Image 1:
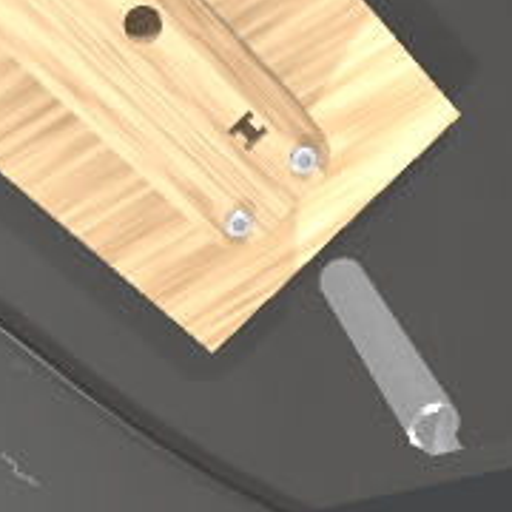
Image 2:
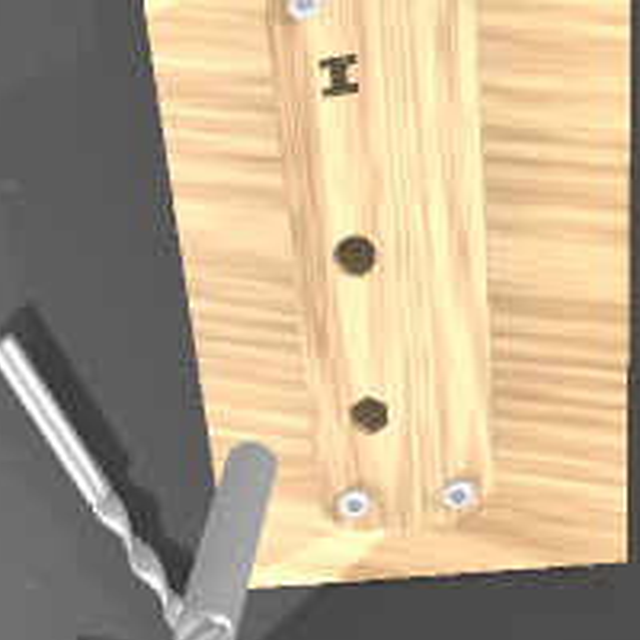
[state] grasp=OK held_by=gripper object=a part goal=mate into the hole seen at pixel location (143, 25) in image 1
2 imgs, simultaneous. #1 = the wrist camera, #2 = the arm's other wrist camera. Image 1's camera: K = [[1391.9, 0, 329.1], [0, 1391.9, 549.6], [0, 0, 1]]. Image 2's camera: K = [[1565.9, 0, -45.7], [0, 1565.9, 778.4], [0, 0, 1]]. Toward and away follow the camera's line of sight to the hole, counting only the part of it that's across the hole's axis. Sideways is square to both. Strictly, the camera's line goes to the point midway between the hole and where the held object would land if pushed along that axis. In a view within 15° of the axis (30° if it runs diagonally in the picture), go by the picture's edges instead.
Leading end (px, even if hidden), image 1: x=340, y=277
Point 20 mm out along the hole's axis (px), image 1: x=164, y=63
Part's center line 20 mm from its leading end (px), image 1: x=391, y=359
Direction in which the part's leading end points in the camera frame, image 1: [-0.26, -0.57, 0.78]
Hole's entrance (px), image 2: x=354, y=256
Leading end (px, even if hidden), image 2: x=252, y=462
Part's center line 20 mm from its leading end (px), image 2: x=225, y=558
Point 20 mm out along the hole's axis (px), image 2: x=344, y=306
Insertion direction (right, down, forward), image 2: [0.26, -0.59, 0.76]
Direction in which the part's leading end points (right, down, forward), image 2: [0.26, -0.59, 0.76]
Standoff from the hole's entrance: 87.0 mm
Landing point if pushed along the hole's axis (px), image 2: x=325, y=197
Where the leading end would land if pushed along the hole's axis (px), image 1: x=197, y=50

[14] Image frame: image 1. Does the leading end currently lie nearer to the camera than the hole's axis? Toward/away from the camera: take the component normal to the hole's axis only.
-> No

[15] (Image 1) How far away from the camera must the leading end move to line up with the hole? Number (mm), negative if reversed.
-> -8.0

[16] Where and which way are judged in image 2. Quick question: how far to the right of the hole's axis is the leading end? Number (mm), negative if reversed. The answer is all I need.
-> -6.0
